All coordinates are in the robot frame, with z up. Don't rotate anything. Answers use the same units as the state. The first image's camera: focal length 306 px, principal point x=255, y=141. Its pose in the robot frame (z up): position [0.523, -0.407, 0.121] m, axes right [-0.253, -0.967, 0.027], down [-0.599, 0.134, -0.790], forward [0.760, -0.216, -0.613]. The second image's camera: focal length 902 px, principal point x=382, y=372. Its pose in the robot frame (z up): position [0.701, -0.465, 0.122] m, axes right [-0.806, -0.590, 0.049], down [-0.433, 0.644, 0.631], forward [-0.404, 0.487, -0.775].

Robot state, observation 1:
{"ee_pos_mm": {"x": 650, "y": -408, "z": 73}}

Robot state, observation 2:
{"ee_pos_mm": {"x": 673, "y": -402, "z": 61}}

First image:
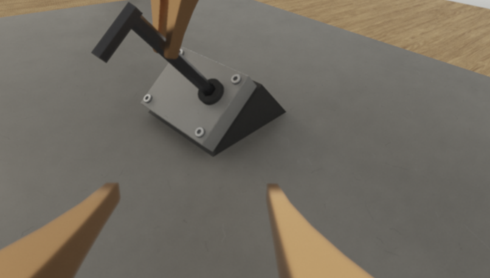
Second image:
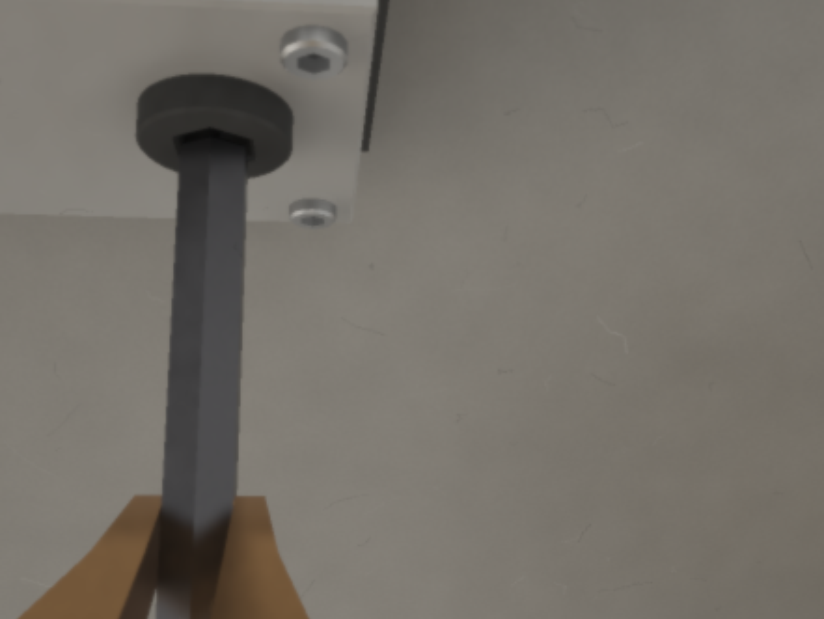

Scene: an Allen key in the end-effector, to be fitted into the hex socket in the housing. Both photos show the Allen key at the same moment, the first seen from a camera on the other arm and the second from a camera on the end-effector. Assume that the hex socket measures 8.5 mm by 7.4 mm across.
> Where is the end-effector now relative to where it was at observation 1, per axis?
{"x": 23, "y": 6, "z": -12}
